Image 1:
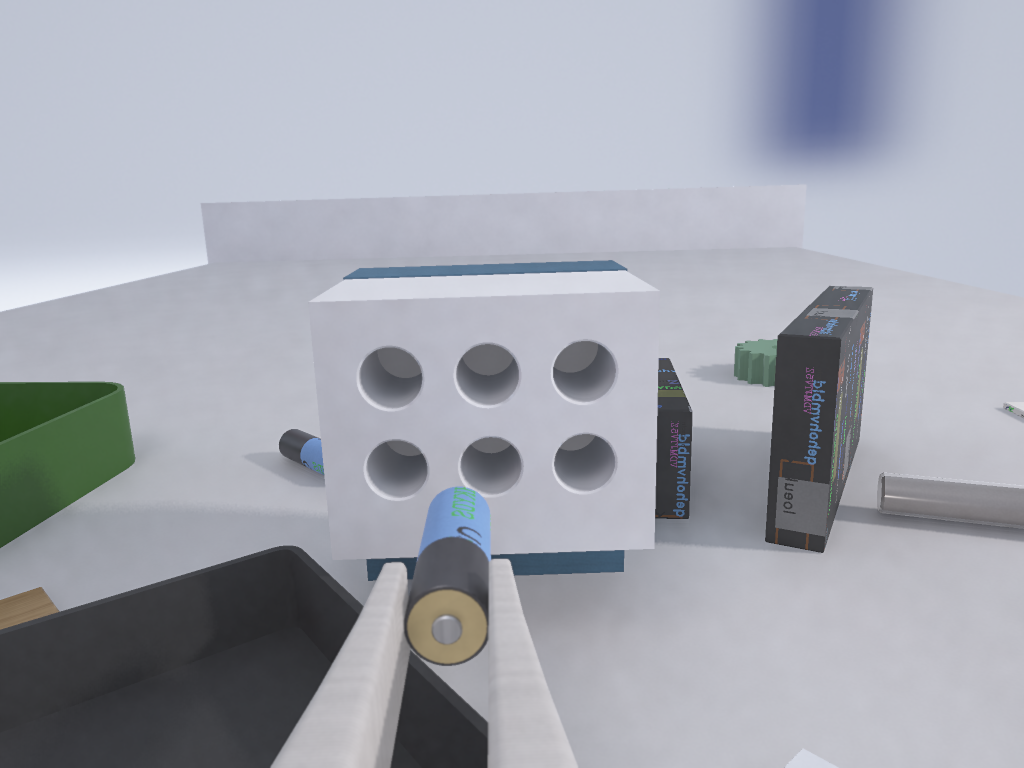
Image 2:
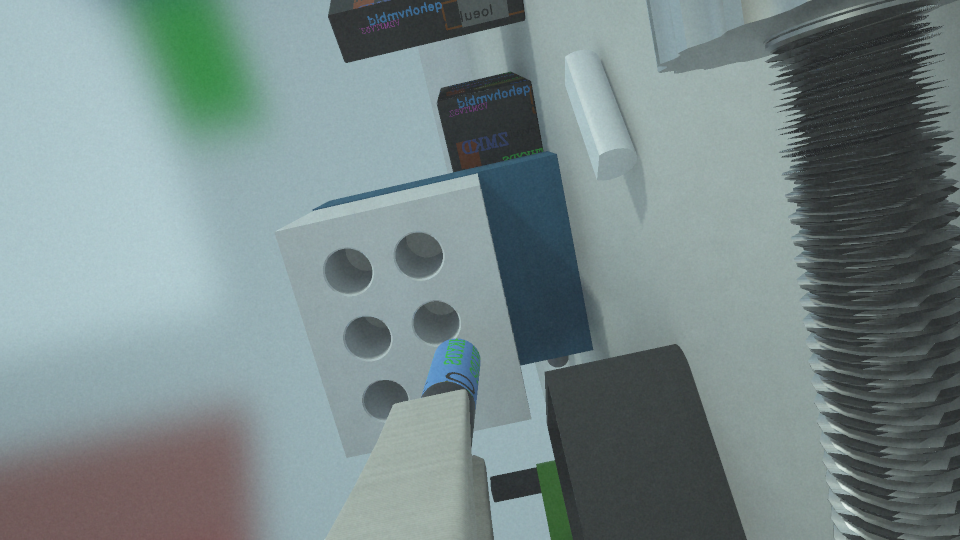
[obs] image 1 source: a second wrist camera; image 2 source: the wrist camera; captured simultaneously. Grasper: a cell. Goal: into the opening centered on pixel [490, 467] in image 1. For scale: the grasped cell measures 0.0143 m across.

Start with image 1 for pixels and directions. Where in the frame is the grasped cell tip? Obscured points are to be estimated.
(459,515)
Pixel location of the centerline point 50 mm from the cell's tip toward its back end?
(447,627)
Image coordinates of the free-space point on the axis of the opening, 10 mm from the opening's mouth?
(490,482)
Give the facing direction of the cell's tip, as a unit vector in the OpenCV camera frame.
[-0.02, -0.19, 0.98]
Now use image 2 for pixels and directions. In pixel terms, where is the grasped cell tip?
(457,360)
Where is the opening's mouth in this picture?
(436,323)
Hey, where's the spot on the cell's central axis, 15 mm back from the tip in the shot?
(452,382)
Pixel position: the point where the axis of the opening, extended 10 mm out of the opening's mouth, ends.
(434,334)
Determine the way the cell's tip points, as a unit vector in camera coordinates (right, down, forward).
[0.04, -0.25, 0.97]
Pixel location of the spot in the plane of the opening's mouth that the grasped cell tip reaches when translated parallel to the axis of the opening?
(458,340)
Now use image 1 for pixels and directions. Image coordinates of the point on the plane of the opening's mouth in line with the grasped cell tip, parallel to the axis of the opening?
(461,489)
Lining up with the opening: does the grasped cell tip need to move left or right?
Right
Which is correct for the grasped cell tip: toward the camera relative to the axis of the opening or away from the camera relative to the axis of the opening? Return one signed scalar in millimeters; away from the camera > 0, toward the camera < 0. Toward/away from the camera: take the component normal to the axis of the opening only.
+6
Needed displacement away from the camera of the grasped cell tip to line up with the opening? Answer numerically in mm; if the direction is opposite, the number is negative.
-6
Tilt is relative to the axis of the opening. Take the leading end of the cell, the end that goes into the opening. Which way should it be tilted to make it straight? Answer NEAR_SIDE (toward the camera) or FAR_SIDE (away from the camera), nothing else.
NEAR_SIDE
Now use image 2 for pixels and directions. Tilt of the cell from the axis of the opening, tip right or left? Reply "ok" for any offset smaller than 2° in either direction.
Right
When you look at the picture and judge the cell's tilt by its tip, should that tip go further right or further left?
The tip should go further left.
